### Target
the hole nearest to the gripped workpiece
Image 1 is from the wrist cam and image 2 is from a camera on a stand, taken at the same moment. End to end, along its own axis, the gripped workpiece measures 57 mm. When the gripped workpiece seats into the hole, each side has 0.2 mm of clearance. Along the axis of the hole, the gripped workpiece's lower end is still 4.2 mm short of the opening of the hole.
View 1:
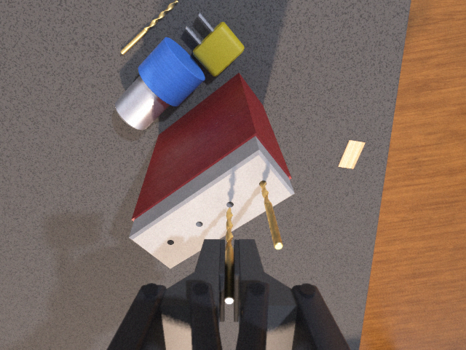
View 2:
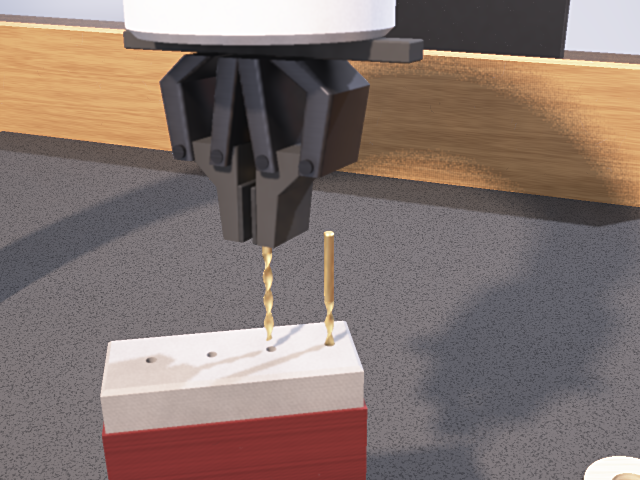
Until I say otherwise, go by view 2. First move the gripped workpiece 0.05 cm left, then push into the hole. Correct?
No. That move goes the wrong way. Swing the gripped workpiece's tail end 7° toward the camera, pivoting on its leading end. Shift the gripped workpiece 0.05 cm right. Then slide it straight in.

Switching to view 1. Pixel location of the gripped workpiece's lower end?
[229, 210]

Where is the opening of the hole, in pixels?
[230, 204]

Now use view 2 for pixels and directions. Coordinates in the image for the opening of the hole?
[271, 349]

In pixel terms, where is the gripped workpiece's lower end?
[269, 339]

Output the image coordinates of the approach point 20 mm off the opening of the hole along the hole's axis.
[269, 299]

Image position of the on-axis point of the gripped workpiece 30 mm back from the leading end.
[267, 257]

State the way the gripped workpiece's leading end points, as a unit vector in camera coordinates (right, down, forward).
[0.00, 0.95, 0.31]

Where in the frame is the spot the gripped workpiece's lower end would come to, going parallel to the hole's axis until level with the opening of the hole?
[269, 349]

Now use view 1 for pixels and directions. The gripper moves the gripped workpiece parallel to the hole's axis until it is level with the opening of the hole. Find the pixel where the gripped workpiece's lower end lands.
[229, 205]

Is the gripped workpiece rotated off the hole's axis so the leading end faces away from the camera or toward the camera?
away

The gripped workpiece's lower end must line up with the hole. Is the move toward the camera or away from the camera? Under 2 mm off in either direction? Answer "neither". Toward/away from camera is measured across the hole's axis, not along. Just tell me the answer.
neither
